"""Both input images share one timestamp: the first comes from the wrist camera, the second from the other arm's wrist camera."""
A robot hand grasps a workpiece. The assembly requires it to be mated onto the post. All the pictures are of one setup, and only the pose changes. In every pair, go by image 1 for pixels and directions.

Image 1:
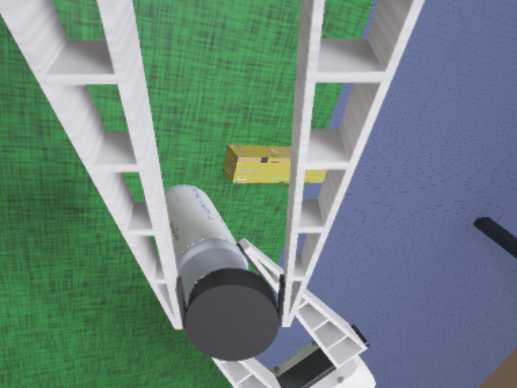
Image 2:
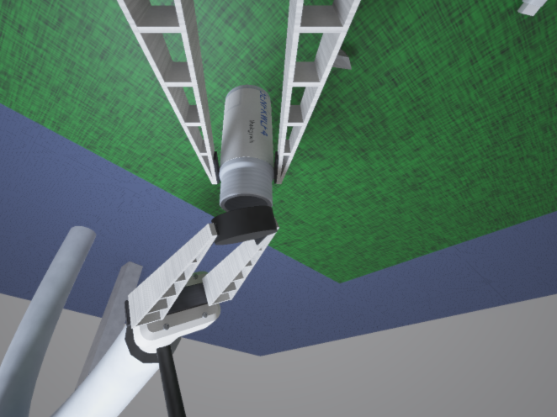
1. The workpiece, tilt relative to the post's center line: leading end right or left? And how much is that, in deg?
Right, 14.7 deg
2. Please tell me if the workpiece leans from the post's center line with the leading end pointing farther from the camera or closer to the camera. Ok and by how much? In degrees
Farther, 9.8 deg
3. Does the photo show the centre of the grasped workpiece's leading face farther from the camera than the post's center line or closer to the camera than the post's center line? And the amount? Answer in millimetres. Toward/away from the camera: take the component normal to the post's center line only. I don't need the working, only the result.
Closer, 0.1 mm
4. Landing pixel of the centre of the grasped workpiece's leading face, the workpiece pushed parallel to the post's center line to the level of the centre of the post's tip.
x=228, y=298
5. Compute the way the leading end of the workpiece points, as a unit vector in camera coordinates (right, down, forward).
[-0.03, -0.55, 0.84]
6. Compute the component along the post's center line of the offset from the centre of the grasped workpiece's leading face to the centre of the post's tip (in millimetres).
6.1 mm

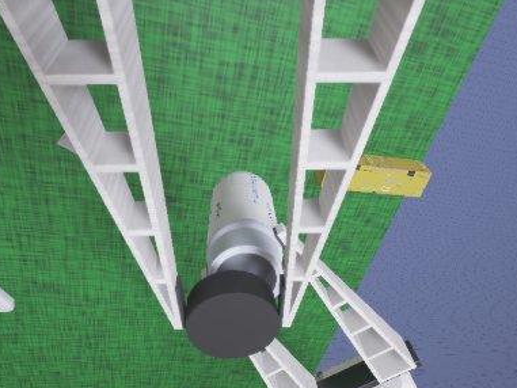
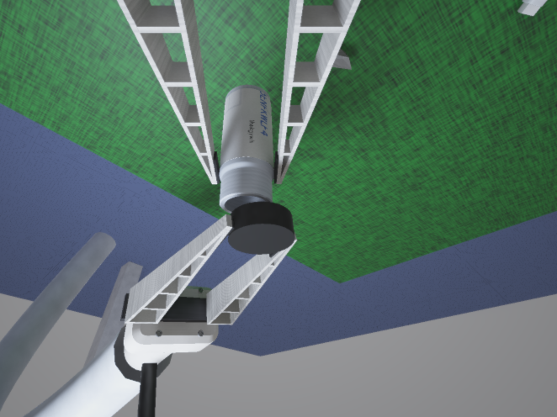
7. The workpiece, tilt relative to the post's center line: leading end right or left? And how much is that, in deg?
Left, 3.3 deg
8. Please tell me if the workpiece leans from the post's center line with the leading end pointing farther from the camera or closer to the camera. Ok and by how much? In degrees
Closer, 7.4 deg
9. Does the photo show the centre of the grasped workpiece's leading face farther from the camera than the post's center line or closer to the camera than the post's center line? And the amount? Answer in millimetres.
Farther, 6.1 mm
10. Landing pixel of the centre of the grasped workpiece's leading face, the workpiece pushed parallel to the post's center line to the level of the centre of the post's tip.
x=231, y=292
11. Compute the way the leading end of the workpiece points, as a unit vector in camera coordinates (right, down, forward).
[-0.10, -0.68, 0.73]
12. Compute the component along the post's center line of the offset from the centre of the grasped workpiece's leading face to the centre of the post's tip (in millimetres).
9.3 mm
